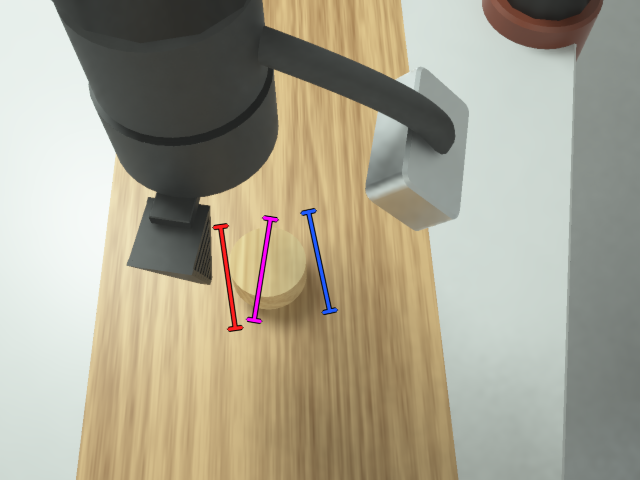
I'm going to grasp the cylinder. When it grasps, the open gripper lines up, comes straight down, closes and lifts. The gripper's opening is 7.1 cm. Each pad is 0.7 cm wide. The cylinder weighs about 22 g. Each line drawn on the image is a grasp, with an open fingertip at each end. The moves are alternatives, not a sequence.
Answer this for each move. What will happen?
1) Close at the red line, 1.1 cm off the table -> A finger catches its edge, and pushes it aside.
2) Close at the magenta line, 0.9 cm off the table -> It's held firmly, and lifts cleanly.
